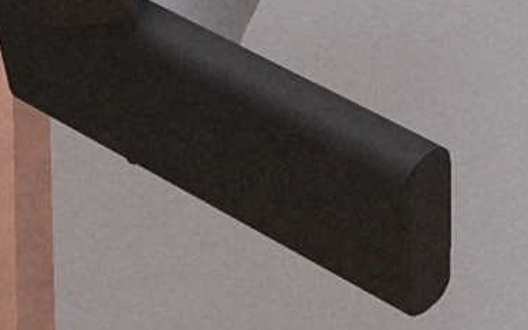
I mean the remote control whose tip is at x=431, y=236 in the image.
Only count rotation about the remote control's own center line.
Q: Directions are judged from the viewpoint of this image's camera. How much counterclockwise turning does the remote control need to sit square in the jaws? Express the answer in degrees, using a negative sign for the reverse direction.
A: 18
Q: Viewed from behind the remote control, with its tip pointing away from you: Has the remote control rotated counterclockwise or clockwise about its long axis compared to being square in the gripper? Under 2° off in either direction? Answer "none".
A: counterclockwise
